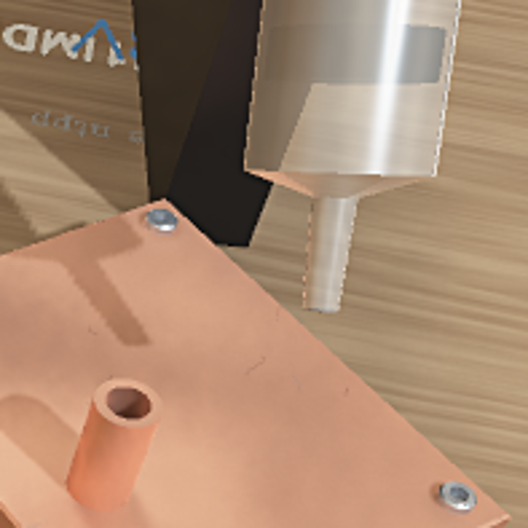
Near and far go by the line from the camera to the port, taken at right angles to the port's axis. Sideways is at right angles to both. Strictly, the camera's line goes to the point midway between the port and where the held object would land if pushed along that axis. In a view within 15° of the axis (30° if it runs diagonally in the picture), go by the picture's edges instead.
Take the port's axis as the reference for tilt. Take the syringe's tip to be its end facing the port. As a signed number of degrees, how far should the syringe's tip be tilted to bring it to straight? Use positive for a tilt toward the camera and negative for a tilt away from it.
-34°
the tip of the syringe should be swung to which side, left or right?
left
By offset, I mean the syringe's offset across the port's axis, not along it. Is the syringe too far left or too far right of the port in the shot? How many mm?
Right, 17.9 mm
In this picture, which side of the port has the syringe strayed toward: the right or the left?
It has strayed toward the right.
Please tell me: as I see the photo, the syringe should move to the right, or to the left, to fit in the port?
To the left
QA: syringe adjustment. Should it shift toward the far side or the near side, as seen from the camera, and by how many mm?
Near side, 17.8 mm
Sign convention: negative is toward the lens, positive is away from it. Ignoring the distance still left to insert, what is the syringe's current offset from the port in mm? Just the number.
17.8
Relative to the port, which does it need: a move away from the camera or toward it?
toward
